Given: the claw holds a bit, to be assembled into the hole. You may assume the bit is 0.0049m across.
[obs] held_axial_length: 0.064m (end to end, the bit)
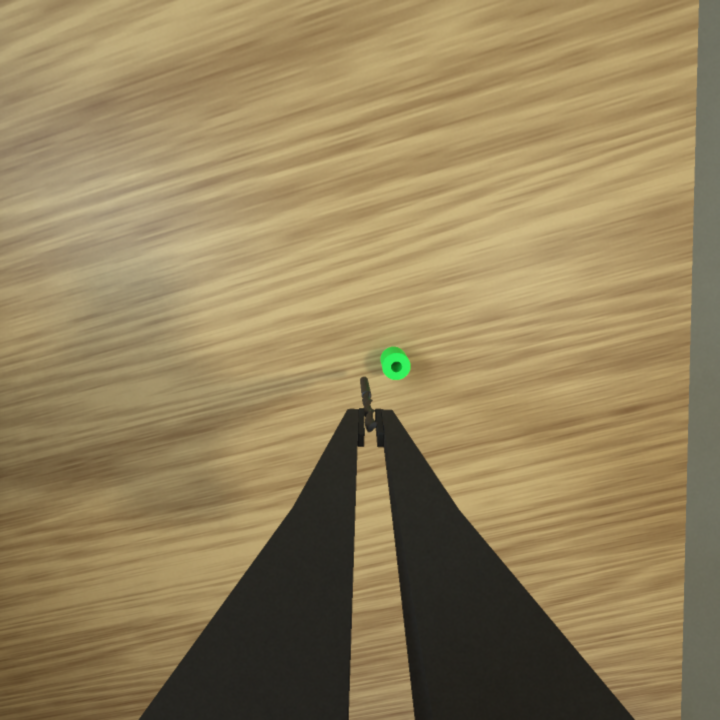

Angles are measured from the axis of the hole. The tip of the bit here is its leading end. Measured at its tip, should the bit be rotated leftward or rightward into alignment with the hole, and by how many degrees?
Rightward, 3°
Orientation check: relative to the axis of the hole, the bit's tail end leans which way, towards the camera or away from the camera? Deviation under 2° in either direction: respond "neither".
towards
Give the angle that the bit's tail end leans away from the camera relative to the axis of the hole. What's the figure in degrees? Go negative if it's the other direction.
-3
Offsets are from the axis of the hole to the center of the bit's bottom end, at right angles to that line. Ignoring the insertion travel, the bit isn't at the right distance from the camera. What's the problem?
It's too far from the camera.
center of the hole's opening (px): [396, 366]
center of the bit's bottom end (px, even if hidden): [363, 380]
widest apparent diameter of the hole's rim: 12 px
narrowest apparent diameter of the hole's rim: 11 px
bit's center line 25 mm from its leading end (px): [366, 393]
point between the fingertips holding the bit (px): [369, 414]
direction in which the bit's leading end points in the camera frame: [-0.04, -0.19, 0.98]
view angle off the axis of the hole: 18°
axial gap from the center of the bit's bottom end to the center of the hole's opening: 3.9 mm
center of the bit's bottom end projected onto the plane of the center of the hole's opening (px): [363, 378]
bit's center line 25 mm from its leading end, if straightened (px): [364, 396]
